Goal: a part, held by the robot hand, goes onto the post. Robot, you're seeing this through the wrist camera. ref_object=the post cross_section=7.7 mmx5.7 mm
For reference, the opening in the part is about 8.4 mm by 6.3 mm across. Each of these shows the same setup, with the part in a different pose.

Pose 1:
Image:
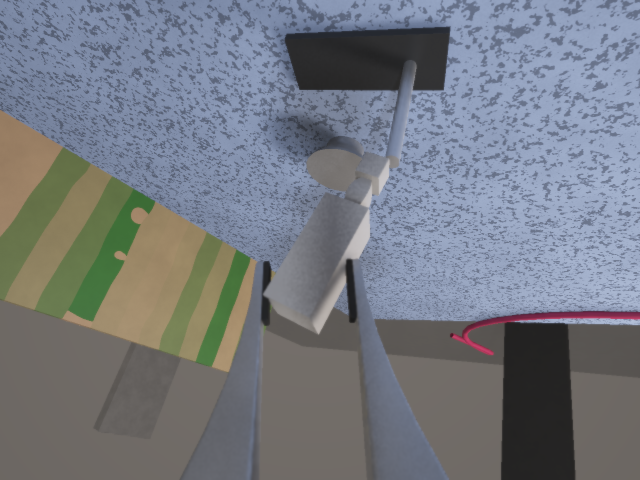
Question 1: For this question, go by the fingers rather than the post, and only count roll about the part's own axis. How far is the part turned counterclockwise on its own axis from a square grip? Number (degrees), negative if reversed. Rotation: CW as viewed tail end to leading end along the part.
9
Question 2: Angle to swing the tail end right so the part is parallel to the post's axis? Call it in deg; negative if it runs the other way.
15
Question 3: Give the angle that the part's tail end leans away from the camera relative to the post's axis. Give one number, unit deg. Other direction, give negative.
1
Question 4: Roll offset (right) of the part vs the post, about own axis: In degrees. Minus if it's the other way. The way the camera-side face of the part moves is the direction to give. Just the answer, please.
4

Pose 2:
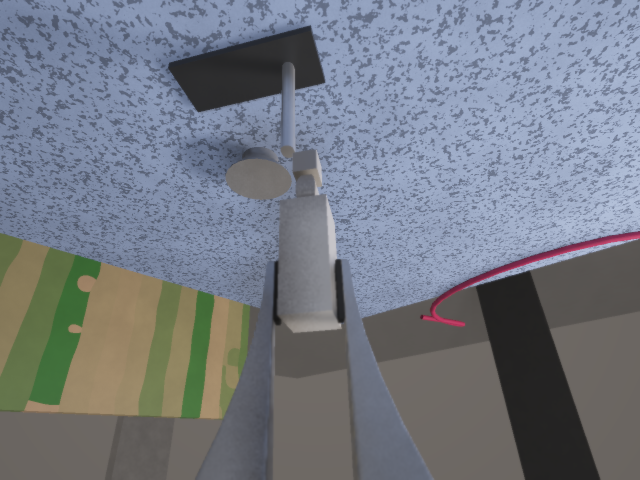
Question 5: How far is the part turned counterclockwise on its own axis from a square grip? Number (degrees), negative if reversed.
11
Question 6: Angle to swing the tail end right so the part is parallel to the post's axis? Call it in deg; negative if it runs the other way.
0
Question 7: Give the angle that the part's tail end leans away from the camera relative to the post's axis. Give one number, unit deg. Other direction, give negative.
0
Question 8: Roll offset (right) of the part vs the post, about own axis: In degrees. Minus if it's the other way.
3

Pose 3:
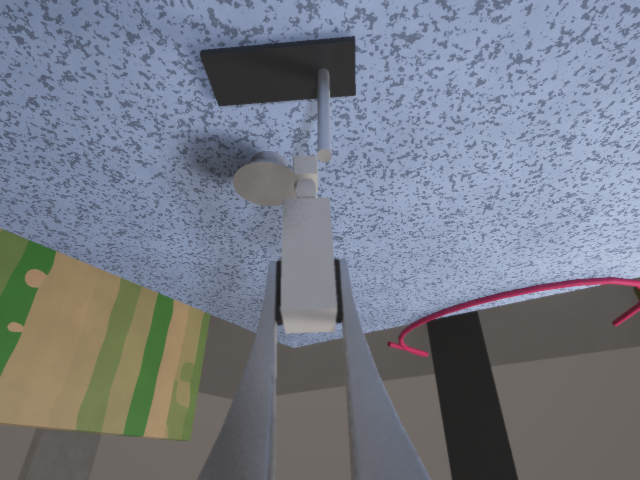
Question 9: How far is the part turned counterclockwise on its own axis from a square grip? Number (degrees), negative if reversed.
0
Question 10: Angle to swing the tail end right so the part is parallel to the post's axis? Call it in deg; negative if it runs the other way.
-2
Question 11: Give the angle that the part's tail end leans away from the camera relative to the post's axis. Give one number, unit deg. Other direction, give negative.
0
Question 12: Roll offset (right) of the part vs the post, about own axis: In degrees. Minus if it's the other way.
5

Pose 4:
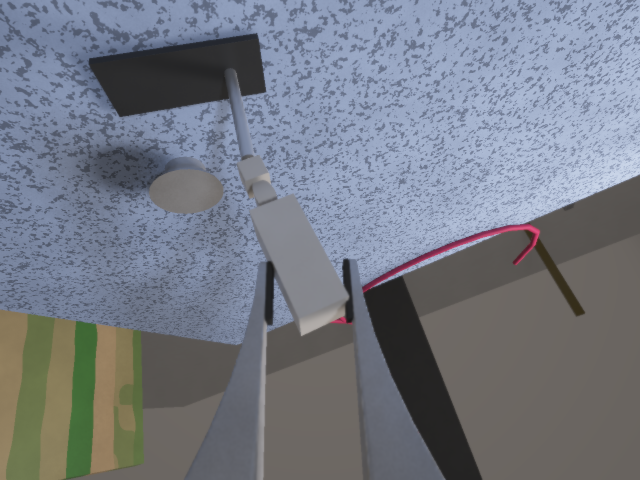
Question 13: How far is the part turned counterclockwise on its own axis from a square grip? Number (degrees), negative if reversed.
0
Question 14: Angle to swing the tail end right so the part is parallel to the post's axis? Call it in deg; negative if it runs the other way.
-11
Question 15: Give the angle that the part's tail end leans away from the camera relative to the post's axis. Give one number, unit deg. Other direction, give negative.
1
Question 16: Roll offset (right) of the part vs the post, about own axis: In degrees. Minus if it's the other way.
0

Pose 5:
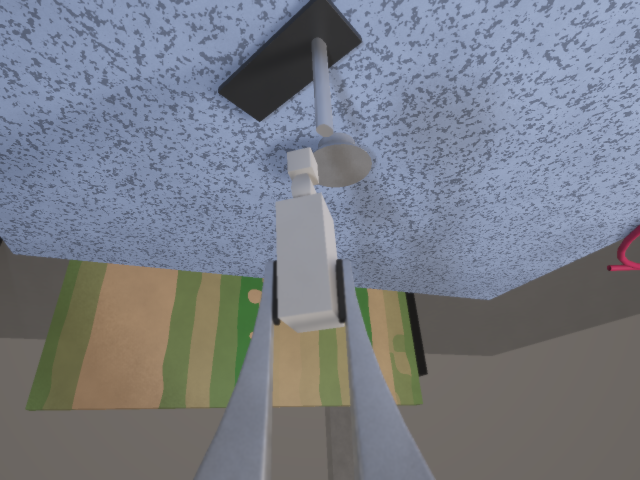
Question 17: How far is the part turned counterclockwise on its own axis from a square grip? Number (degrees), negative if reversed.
14
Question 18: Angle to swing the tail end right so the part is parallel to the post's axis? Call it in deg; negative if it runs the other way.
-2
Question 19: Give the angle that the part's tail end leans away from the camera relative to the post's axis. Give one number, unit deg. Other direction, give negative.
1
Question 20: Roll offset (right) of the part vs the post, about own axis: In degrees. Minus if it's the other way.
27

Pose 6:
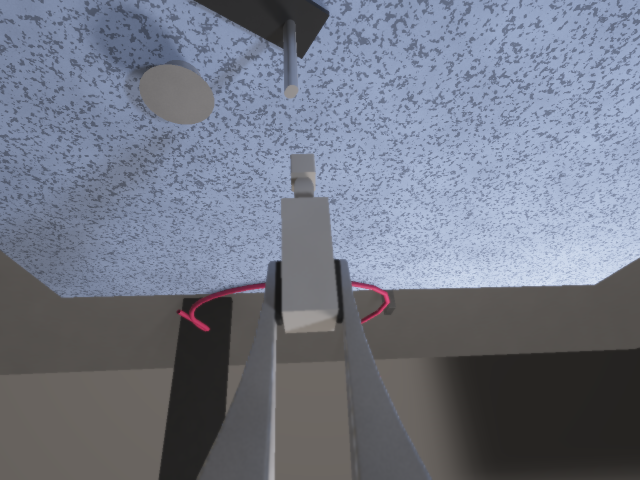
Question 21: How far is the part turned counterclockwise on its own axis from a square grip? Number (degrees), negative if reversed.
-1
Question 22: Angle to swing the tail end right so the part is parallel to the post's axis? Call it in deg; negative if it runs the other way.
0
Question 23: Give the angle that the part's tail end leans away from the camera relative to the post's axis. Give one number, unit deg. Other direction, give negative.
0
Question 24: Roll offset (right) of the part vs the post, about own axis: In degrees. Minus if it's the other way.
-31

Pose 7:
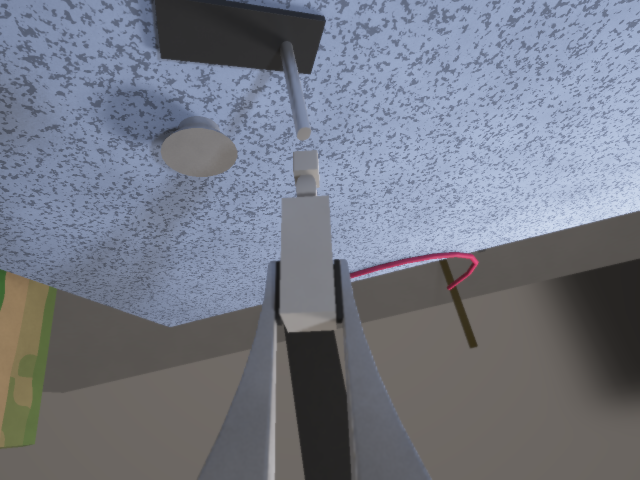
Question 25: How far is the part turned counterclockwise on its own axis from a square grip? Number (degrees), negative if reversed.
3
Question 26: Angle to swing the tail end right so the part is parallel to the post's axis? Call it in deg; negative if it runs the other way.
8
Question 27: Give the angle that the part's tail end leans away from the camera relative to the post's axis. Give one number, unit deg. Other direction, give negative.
-3
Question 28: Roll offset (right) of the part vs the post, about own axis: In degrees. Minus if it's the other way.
-18
